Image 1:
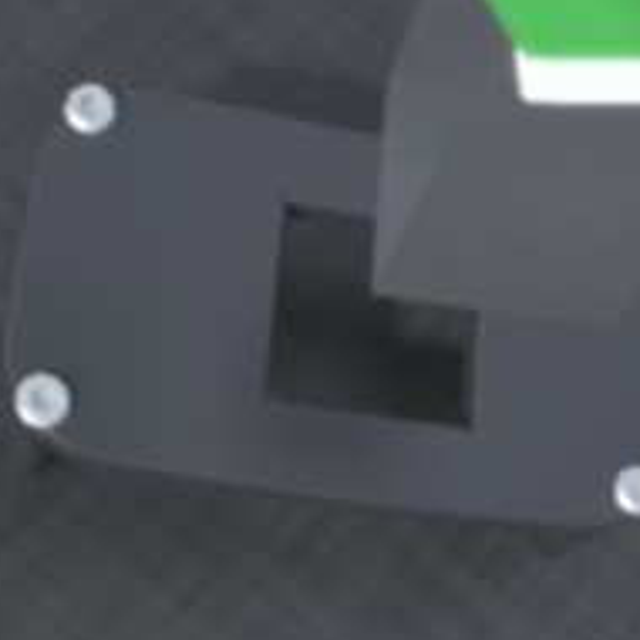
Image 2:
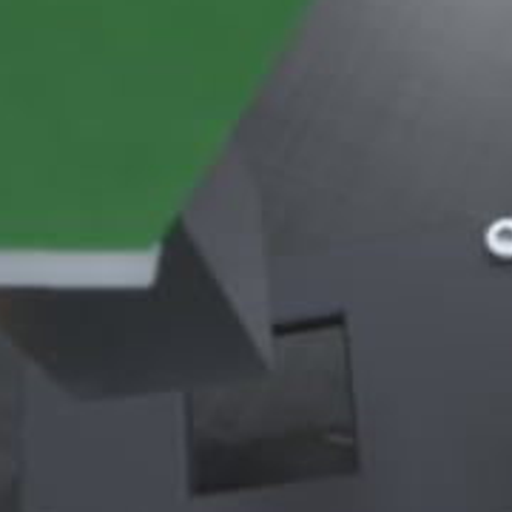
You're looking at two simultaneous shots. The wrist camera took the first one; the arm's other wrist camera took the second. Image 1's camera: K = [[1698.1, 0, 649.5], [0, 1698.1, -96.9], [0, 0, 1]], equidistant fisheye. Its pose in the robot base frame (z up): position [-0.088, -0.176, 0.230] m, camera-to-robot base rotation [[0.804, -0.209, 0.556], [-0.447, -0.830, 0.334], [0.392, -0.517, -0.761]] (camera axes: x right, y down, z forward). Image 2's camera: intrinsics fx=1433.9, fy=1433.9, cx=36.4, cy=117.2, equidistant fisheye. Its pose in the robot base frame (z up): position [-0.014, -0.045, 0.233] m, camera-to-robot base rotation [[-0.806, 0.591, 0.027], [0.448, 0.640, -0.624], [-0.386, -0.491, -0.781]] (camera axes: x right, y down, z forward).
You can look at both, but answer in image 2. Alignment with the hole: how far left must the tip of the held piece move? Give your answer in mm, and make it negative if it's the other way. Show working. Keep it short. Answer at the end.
Tip at (171, 300), hole at (264, 403)
Gap along the axis ≈ 39.6 mm
Pushed straight in, it lands at (251, 399)
Its miss has a component of 12.9 px left
Scale that way ≈ 6.42 px/mm
Offset = 12.9 / 6.42 = 2.0 mm
Answer: -2.0
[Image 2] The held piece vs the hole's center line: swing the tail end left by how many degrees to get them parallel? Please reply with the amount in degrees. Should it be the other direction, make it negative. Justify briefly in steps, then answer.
Tip at (171, 300)
10 mm back along its center line: (152, 272)
If it were straight, that would be at (146, 268)
The difference has a component of 5.5 px right
At about 7.85 px/mm, that's 5.5 / 7.85 = 0.7 mm
Its tail end leans asin(0.7 / 10) = 4° that way, so its tip points left
Answer: 4
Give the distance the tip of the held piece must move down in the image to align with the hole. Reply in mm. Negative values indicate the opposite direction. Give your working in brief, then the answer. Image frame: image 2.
Tip at (171, 300), hole at (264, 403)
Gap along the axis ≈ 39.6 mm
Pushed straight in, it lands at (251, 399)
Its miss has a component of 5.6 px up in the image
Scale that way ≈ 6.13 px/mm
Offset = 5.6 / 6.13 = 0.9 mm
Answer: 0.9
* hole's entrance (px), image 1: (380, 312)
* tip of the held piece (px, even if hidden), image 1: (494, 206)
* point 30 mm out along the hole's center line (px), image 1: (450, 227)
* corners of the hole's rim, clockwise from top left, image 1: (290, 199), (483, 235), (474, 425), (270, 393)
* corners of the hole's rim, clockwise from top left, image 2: (179, 338), (340, 311), (355, 472), (185, 496)
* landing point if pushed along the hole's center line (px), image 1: (395, 321)
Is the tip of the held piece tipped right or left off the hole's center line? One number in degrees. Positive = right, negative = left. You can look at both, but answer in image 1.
4
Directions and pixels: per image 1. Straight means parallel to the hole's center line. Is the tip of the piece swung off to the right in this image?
Yes.
